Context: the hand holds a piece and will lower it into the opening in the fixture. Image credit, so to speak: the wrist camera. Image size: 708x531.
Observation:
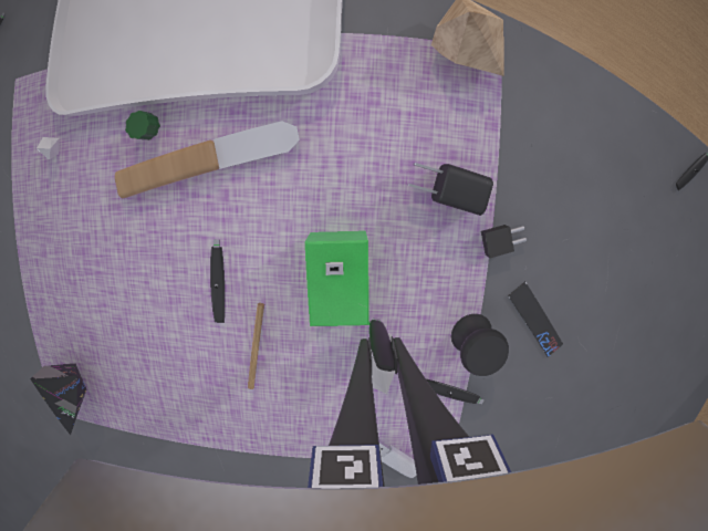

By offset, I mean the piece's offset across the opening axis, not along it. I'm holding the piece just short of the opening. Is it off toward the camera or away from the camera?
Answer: It's off away from the camera.
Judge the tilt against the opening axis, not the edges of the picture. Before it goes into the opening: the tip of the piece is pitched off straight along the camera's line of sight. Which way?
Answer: Away from the lens
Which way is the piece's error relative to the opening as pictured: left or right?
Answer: Right
